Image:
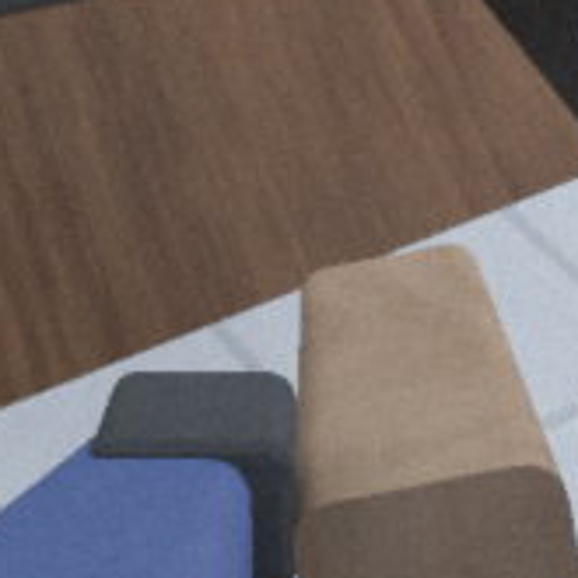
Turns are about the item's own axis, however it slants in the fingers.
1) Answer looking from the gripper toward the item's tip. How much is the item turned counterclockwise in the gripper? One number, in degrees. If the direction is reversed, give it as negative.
11.7

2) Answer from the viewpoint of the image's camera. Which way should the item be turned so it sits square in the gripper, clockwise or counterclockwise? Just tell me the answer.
clockwise

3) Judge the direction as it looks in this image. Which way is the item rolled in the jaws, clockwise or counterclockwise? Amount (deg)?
counterclockwise, 11.7°

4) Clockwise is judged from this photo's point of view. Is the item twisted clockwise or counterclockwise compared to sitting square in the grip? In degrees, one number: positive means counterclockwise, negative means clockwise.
11.7
